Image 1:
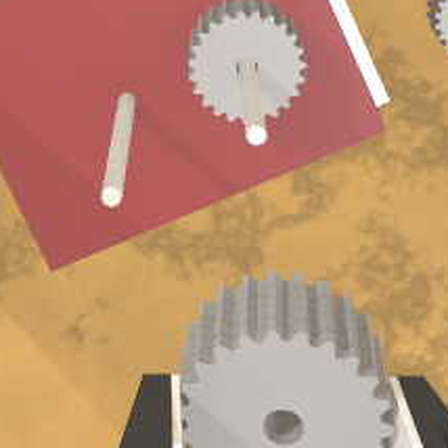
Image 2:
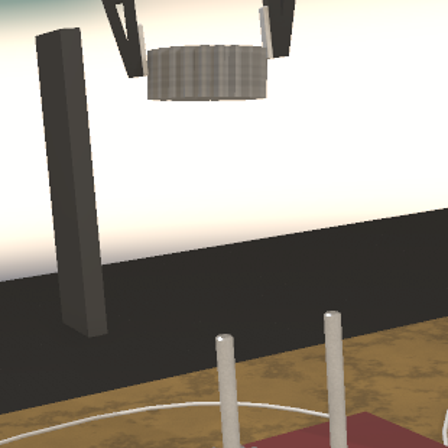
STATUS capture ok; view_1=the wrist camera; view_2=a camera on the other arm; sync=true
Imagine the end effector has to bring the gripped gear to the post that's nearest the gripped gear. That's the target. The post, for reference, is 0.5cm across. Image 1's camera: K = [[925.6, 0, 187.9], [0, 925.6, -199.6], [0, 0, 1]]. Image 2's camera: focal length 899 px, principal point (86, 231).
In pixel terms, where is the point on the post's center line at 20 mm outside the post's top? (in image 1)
(262, 181)

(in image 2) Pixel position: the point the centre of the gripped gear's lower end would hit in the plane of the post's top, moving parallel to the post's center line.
(222, 331)

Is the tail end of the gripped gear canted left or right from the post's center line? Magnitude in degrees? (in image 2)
4.4 deg right

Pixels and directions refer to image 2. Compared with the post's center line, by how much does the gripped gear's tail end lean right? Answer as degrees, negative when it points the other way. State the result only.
4.4

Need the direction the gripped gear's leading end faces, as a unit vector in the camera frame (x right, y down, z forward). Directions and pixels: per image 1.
[0.09, -0.17, 0.98]

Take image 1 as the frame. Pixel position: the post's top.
(256, 136)

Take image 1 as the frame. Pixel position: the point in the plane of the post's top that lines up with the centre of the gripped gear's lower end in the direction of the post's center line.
(255, 155)

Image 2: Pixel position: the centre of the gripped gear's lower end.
(206, 99)

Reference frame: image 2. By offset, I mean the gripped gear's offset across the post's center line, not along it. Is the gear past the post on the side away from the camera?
Yes

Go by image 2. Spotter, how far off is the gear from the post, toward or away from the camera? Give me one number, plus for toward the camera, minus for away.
-4.8 mm

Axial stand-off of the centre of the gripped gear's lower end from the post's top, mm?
67.7 mm

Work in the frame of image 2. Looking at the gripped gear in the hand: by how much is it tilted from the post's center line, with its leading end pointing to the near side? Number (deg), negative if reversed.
3.1

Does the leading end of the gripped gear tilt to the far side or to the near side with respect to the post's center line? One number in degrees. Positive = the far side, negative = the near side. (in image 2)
-3.1

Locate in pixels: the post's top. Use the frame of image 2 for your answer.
(224, 335)

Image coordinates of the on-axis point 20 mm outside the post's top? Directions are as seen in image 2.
(219, 268)

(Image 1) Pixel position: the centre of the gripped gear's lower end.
(282, 360)
